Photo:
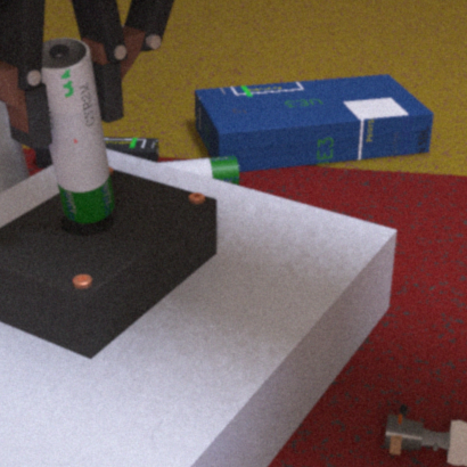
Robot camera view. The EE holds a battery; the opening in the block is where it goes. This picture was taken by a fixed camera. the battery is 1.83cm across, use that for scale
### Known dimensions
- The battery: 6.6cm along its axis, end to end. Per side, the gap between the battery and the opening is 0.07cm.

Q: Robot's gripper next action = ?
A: Swing the battery's top 4.3 deg right and 14.5 deg farther from the camera, pivoting on its bottom. Shift the battery 1 mm left and 2 mm farther from the camera. Then push it straight in.

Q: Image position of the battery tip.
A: (89, 206)

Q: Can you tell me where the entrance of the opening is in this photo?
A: (87, 222)

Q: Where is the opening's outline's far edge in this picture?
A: (86, 209)

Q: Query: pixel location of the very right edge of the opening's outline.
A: (114, 219)

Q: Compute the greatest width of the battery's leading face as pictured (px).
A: 52

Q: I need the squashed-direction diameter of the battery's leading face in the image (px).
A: 34

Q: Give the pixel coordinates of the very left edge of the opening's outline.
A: (59, 224)

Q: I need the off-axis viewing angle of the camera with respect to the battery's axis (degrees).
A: 47.5

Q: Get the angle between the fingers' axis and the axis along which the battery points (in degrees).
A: 15.1

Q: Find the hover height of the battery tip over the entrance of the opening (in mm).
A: 8

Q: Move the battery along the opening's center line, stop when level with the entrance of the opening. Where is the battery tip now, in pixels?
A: (90, 224)

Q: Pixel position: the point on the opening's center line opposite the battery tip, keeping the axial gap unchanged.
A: (85, 203)
